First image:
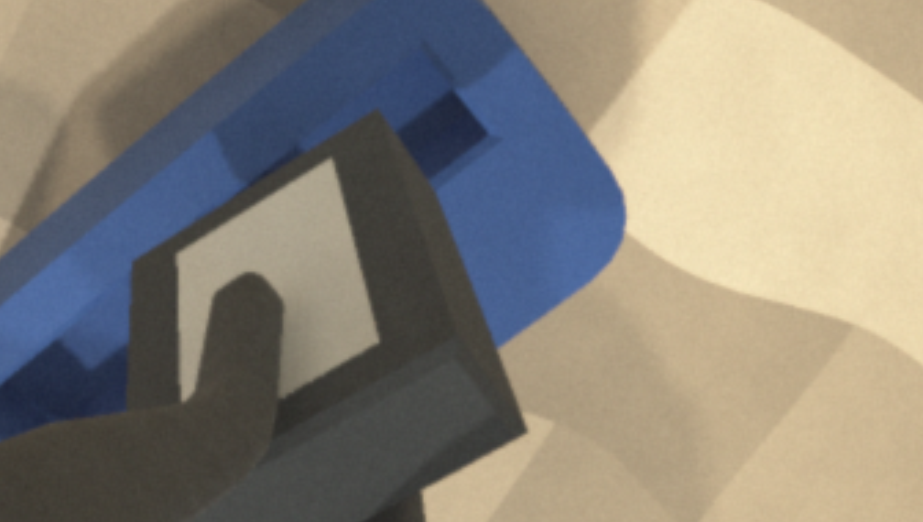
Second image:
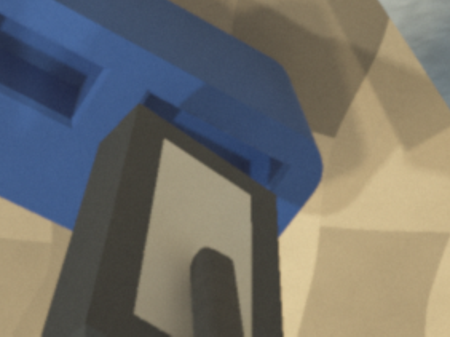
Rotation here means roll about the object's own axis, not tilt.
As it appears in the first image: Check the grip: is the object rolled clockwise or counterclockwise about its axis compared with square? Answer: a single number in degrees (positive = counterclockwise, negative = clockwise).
-4
